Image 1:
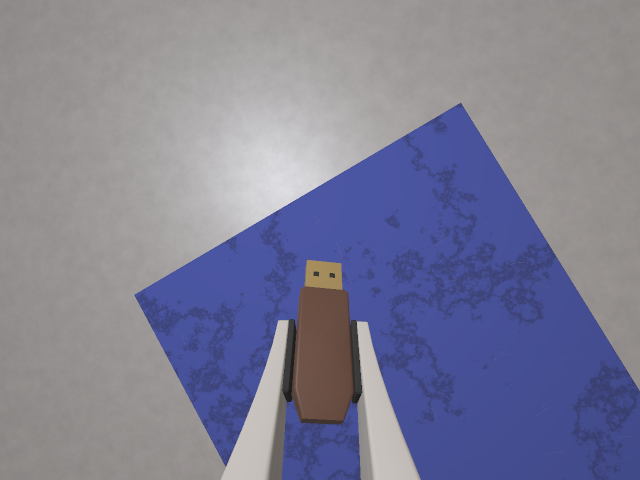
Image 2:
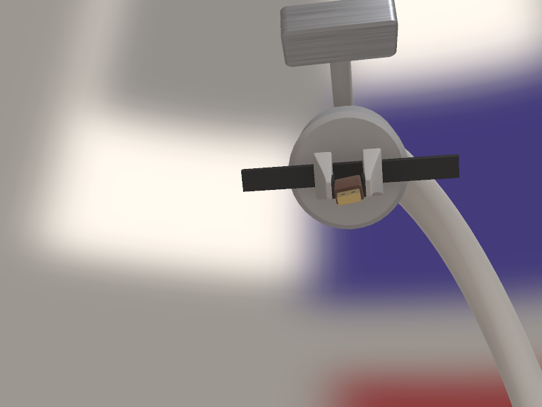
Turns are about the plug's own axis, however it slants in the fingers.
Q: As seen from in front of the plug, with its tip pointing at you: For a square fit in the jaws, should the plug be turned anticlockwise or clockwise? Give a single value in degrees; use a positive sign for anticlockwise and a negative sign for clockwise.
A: -8
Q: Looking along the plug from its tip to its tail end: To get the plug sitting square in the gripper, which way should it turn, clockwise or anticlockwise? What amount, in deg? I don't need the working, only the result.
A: 8° clockwise
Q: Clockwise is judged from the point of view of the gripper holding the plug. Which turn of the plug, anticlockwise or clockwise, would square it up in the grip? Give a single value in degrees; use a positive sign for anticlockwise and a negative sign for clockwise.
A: 8
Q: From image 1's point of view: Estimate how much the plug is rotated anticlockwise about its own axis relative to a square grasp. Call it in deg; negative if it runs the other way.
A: -8
